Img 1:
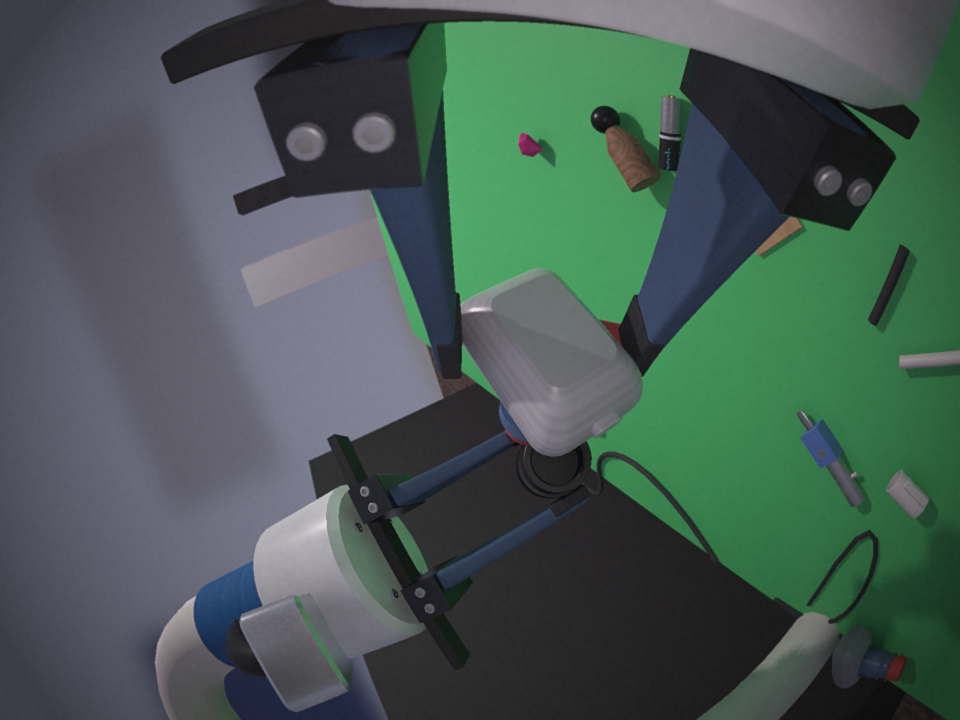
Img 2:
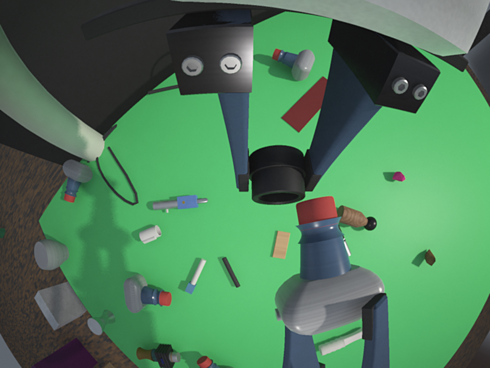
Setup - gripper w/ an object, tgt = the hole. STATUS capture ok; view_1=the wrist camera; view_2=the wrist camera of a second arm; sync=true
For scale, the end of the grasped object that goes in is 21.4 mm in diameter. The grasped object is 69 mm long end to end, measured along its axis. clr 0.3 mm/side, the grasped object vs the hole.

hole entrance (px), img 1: (558, 458)
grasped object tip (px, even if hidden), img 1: (529, 422)
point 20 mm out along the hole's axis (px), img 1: (567, 451)
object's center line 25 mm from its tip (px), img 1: (535, 396)
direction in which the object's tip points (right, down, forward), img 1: [0.01, 0.51, 0.86]
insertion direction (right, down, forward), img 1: [0.01, 0.37, 0.93]
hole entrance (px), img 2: (278, 199)
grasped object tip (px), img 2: (314, 200)
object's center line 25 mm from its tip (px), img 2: (322, 246)
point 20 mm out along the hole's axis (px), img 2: (280, 236)
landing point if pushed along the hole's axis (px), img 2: (314, 197)
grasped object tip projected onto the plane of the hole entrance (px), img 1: (528, 423)
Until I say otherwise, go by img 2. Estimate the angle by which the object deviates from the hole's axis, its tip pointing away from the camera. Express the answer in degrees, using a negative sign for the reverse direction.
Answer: -7
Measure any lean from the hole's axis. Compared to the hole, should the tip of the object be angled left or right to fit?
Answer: Right.
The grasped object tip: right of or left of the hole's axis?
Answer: right
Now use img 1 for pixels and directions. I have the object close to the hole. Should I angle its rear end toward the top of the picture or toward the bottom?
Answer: Bottom
